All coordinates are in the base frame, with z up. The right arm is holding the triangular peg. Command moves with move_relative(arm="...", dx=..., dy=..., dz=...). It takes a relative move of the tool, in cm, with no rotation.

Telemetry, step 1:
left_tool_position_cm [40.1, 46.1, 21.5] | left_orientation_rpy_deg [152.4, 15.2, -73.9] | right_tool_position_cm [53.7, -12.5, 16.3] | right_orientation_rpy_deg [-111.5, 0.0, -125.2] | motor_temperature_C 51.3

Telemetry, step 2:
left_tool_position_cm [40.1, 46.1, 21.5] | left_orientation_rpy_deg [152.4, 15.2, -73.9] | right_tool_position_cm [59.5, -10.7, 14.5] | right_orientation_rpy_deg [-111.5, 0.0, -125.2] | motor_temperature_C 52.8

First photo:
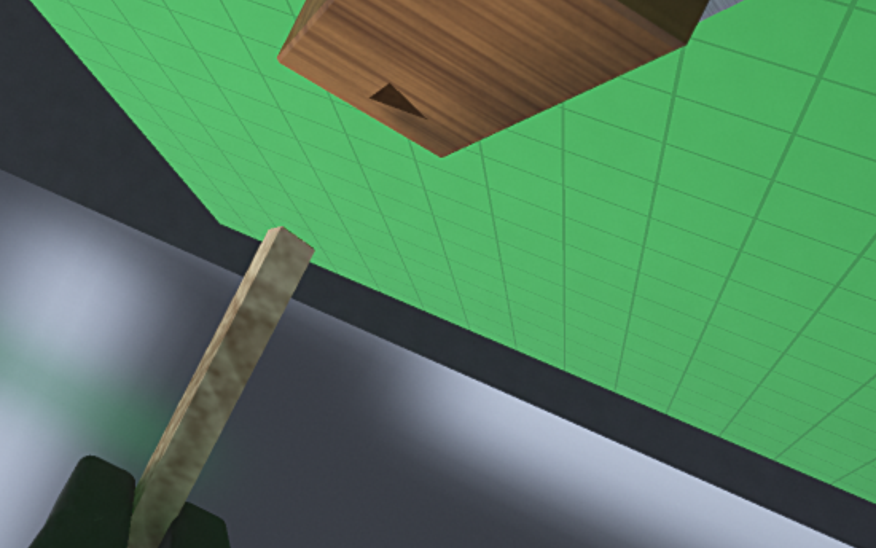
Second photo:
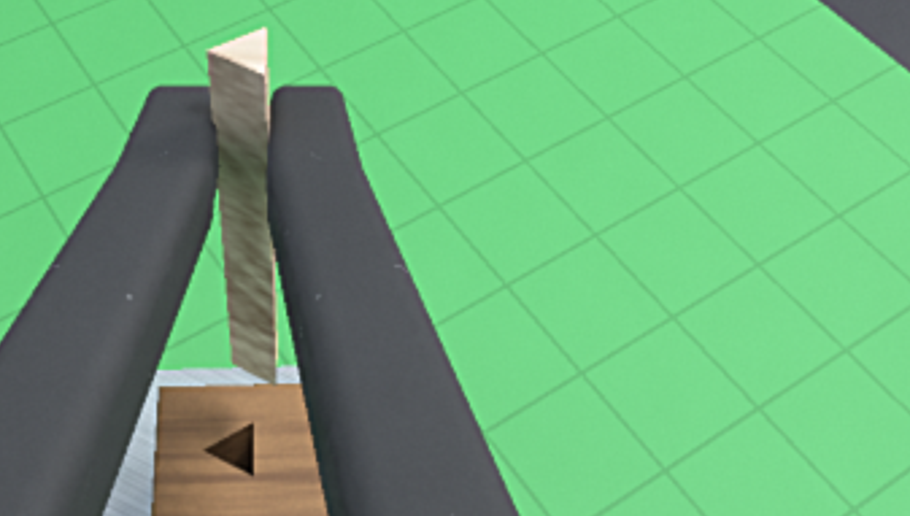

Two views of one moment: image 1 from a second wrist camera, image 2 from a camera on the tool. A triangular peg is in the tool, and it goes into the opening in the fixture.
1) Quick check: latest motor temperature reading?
52.8 C
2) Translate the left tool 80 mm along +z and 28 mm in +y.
move_relative(arm="left", dx=0.0, dy=2.8, dz=8.0)
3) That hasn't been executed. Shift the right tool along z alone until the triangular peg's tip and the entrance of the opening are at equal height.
move_relative(arm="right", dx=0.0, dy=0.0, dz=-2.5)
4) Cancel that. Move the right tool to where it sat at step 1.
move_relative(arm="right", dx=-5.8, dy=-1.8, dz=1.8)
